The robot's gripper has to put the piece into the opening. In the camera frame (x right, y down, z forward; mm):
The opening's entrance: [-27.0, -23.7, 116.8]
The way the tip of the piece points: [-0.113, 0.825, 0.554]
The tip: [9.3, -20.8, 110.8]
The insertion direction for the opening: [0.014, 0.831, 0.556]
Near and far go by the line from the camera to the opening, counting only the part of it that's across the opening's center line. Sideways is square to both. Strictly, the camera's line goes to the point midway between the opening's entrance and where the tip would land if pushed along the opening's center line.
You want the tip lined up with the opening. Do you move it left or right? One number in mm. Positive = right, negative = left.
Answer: -36

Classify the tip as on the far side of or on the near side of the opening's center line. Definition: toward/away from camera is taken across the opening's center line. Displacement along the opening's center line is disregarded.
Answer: Near side

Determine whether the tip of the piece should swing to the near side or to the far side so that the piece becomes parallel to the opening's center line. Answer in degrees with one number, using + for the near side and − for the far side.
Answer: 1

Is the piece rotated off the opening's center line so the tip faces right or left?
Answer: Left
